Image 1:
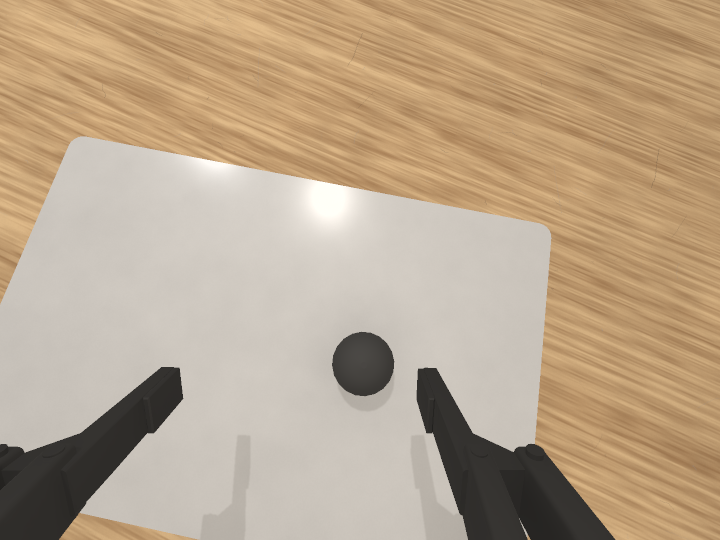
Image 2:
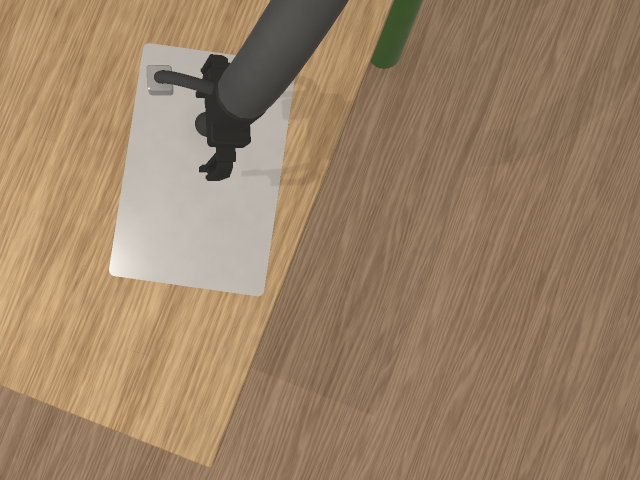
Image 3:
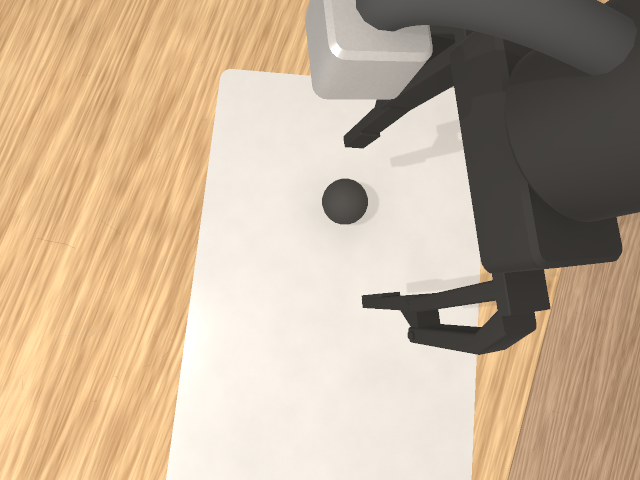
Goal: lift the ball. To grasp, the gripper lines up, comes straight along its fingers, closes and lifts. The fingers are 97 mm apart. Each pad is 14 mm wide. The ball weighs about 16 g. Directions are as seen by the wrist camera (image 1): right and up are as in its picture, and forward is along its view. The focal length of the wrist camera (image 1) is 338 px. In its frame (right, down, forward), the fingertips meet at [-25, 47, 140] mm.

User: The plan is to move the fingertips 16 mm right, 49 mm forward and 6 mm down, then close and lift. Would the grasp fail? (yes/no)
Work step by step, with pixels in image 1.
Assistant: Open fingertips: [257, 364] and [430, 365]
Their height above the table: 36 mm
Way in: clear.
The fingers overlap it by 4 mm from their tips.
They meet a corner or a slope.
That's too steep for friction to hold.
Answer: yes

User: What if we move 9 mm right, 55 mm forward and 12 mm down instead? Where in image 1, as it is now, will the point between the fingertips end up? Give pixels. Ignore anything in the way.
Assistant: [332, 371]

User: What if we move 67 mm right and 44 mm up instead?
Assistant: [461, 276]
